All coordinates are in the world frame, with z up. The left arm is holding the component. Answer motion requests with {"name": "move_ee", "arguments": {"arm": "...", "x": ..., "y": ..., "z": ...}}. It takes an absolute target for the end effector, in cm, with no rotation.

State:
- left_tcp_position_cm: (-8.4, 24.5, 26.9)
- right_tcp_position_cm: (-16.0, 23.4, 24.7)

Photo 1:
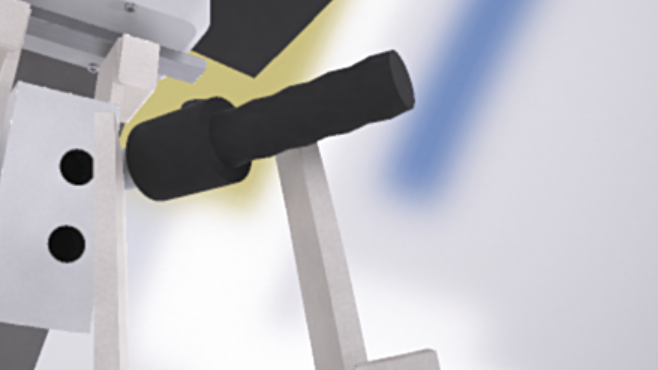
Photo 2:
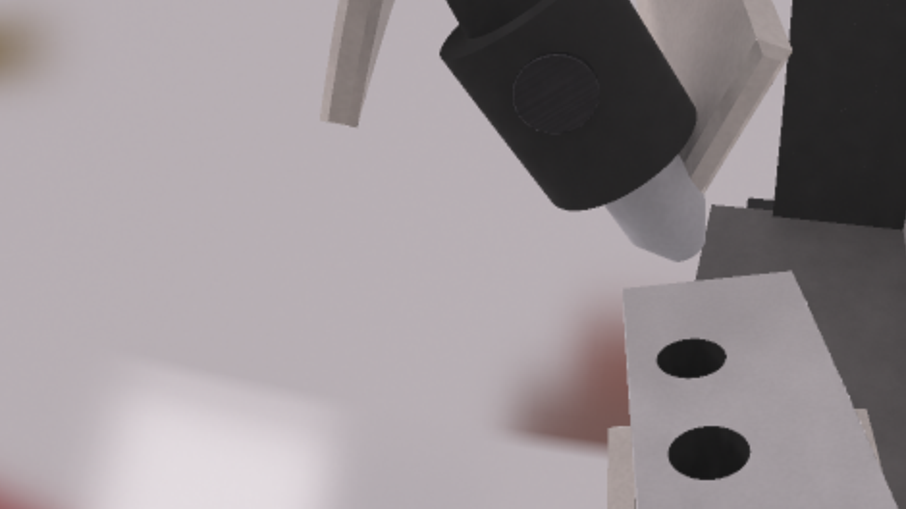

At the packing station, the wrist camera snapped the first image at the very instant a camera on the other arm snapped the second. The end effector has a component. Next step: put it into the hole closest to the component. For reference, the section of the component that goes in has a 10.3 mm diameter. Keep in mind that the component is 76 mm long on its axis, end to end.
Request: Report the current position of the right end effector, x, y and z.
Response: (-16.0, 23.4, 24.7)
